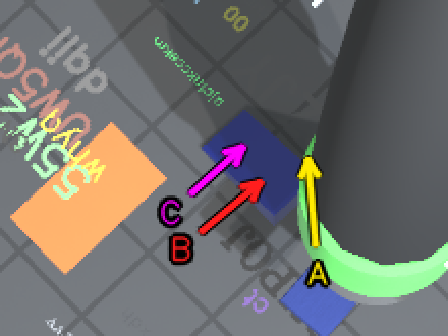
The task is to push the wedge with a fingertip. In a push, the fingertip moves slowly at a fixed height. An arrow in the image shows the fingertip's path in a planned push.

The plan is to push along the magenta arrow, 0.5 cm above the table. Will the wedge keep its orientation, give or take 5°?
No
